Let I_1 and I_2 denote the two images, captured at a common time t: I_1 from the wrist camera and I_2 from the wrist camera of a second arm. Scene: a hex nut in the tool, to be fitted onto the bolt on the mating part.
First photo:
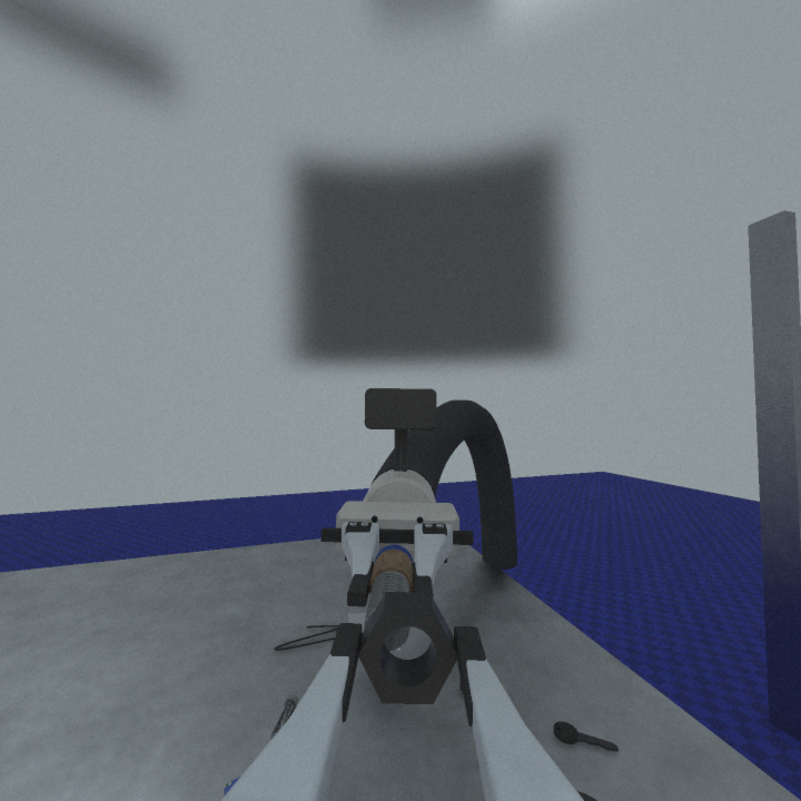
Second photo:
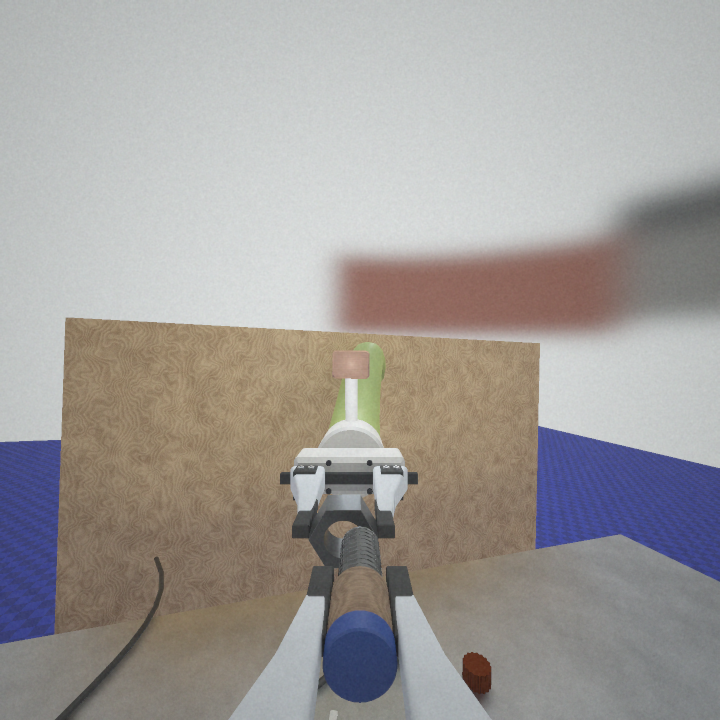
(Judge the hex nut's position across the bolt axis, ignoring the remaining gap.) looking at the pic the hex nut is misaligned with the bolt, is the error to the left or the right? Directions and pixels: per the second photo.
to the left

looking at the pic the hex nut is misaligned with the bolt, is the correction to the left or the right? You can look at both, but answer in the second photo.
to the right

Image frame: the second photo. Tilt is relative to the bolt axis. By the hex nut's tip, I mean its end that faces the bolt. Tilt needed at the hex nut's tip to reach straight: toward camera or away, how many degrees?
Toward, 4°

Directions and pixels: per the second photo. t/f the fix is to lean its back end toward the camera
false
